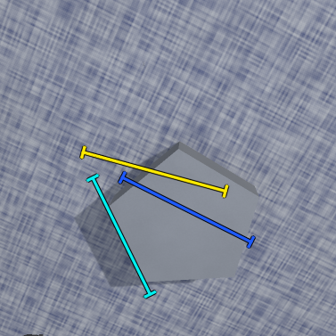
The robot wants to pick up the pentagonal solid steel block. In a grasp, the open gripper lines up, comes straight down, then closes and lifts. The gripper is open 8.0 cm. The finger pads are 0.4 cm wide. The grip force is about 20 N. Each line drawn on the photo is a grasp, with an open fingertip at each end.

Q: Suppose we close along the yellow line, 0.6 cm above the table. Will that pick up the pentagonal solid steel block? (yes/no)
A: no
